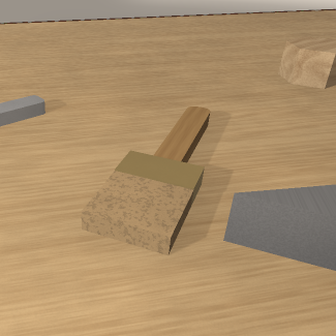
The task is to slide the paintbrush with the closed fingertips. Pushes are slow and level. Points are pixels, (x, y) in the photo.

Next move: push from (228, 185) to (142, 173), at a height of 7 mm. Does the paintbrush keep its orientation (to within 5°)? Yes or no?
No
